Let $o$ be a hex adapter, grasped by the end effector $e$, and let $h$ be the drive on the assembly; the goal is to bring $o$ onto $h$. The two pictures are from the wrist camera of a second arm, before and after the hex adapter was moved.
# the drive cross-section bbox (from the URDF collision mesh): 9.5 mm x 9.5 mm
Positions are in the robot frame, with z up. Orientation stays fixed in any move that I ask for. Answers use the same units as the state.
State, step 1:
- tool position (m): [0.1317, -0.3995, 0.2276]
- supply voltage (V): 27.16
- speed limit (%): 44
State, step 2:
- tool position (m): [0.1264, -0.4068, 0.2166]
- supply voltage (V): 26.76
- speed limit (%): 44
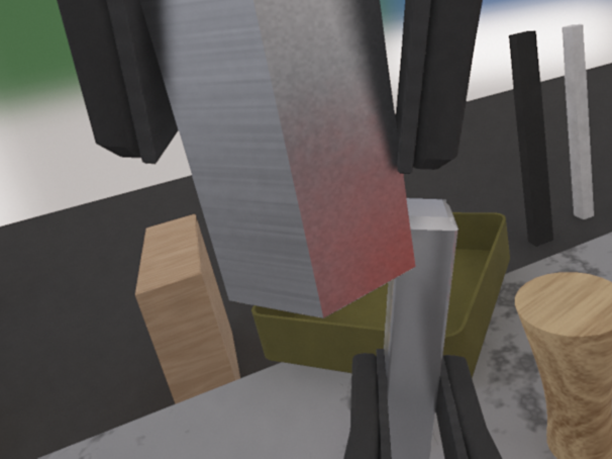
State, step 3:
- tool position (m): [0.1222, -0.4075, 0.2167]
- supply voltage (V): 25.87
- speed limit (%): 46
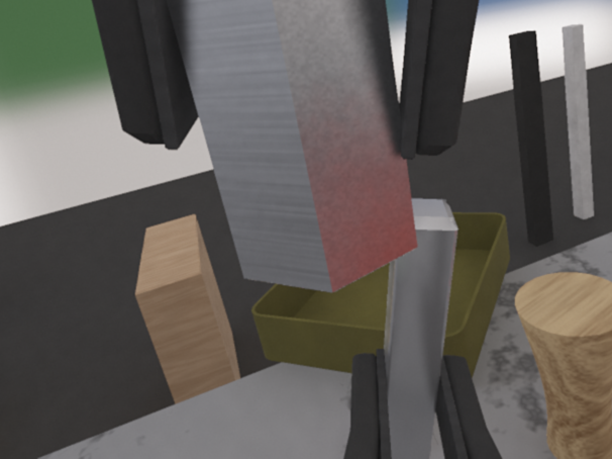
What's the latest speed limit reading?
46%
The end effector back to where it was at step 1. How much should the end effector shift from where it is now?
[0.0095, 0.0080, 0.0109]
